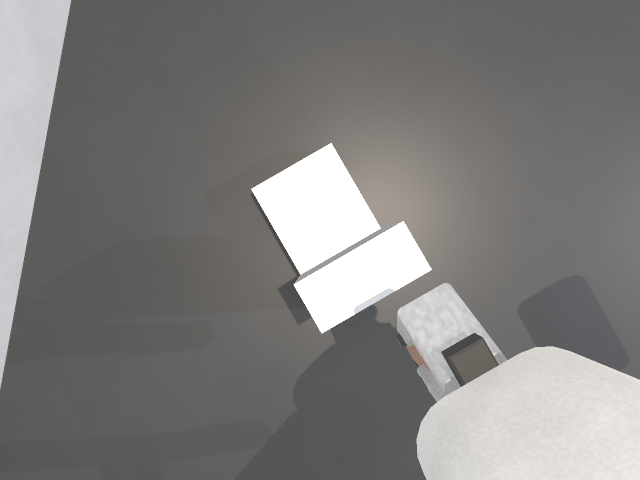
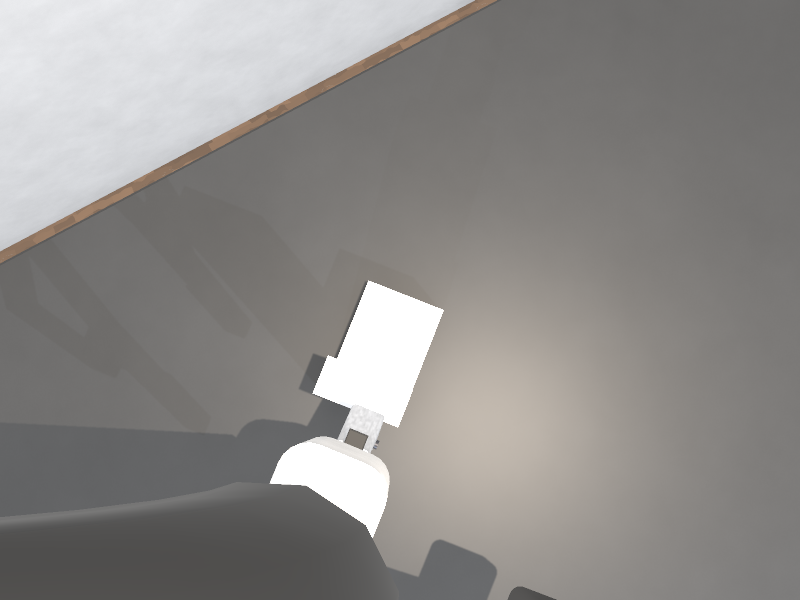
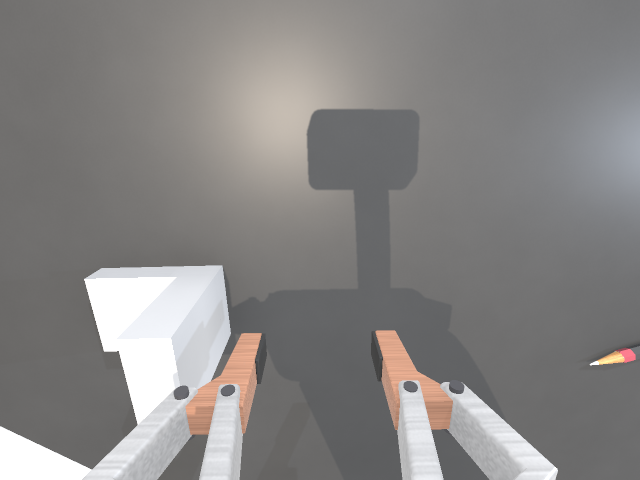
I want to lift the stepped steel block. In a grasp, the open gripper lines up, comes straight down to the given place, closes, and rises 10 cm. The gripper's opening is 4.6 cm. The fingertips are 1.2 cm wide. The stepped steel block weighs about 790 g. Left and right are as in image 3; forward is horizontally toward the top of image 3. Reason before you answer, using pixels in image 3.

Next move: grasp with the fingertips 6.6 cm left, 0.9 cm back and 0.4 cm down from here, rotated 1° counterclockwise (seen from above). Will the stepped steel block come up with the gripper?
Open fingertips: [124, 357] and [225, 354]
Their height above the table: 5.0 cm
Way in: clear.
The fingers overlap it by 2.0 cm from their tips.
Width at the pads: 2.0 cm
Once gripped, the pads press on it head-on.
Weight: about 790 g
Center of mass: [172, 325], 1.1 cm horizontally from the middle of where it's gripped
The pads can hold that.
Answer: Yes
